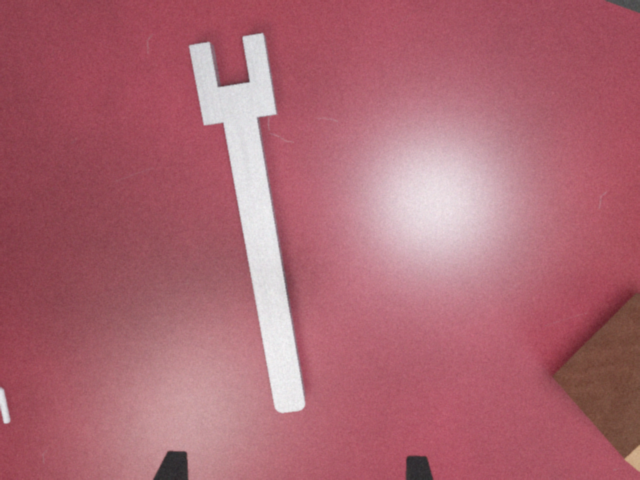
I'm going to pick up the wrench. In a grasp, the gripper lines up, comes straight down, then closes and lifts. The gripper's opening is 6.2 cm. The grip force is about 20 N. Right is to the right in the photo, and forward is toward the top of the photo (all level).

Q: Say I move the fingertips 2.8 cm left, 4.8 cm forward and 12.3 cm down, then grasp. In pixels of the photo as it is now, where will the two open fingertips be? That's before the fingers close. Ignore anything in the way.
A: (194, 225) and (319, 226)

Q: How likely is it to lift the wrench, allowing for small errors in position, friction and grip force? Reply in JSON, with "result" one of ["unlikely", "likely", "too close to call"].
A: {"result": "unlikely"}

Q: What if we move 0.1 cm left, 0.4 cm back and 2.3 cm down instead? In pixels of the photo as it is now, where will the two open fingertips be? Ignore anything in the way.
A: (204, 431) and (391, 435)

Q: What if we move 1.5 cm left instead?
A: (138, 463) and (353, 468)

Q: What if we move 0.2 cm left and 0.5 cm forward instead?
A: (183, 449) and (399, 453)

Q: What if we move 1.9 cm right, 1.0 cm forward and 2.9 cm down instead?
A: (266, 386) and (451, 389)

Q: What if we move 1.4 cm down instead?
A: (201, 437) and (399, 441)

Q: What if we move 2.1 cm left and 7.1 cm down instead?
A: (184, 359) and (331, 361)

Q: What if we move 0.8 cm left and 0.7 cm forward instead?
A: (160, 442) and (377, 446)
